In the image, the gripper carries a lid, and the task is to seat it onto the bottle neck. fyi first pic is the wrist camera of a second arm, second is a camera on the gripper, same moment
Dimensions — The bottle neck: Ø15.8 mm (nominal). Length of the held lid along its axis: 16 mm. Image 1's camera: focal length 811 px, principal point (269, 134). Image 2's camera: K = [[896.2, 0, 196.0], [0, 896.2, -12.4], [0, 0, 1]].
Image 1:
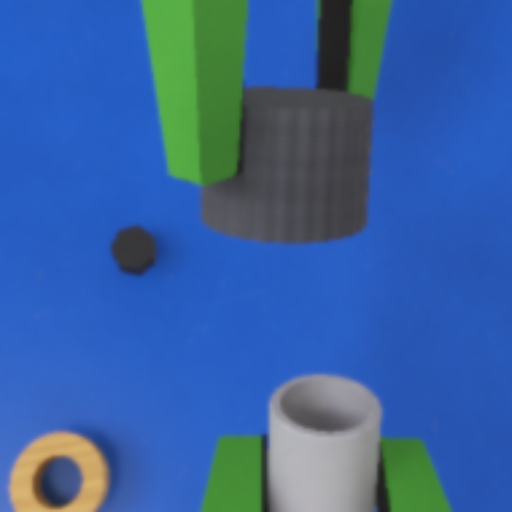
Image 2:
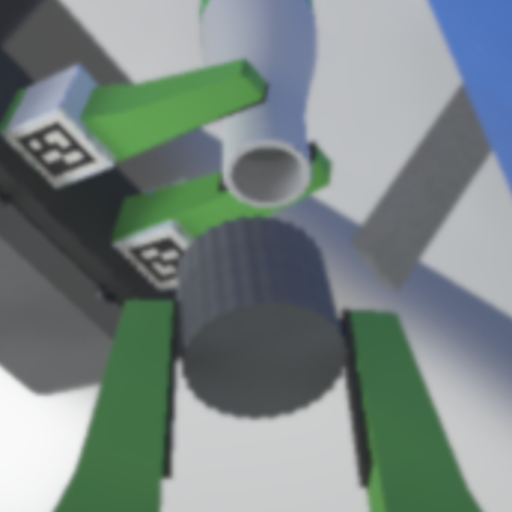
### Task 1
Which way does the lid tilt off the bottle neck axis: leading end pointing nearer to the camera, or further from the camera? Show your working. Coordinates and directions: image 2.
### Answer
If it were straight, the lid would be seen about 47° from end-on
It's seen about 45° from end-on
Its back end leans 47 - 45 = 2° nearer to the camera, so its leading end points further from the camera
Answer: further
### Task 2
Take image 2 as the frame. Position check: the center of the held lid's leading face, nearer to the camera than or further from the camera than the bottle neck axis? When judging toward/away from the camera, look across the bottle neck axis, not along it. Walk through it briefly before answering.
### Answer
Image 2: leading end at (250, 273), bottle neck at (267, 175)
Image 1: leading end at (283, 218), bottle neck at (325, 404)
Let g be the gap along the axis, d the offset away from image 2's camera, and s the offset to the right in image 2
s ≈ -3.5 mm
In image 2 it looks 14.1 mm out along the axis: 0.66 g + 0.76 d + 0.01 s = 14.1
In image 1 it looks 23.0 mm out along the axis: 0.84 g - 0.24 d + 0.49 s = 23.0
Solving: g = 27.8 mm, d = -5.6 mm
Answer: nearer
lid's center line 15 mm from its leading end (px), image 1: (287, 106)
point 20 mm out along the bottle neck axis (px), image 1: (331, 274)
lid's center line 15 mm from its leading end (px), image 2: (262, 355)
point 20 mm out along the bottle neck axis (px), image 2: (273, 259)
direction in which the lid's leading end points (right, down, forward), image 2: [-0.06, -0.45, 0.89]
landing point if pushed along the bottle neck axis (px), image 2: (246, 151)
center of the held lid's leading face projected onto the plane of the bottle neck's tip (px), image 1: (278, 403)
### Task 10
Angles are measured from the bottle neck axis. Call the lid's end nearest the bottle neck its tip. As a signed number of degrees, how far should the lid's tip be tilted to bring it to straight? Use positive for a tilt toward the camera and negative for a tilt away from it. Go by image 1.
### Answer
-5°
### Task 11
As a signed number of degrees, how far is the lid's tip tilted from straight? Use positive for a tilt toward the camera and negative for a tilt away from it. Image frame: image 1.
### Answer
+5°
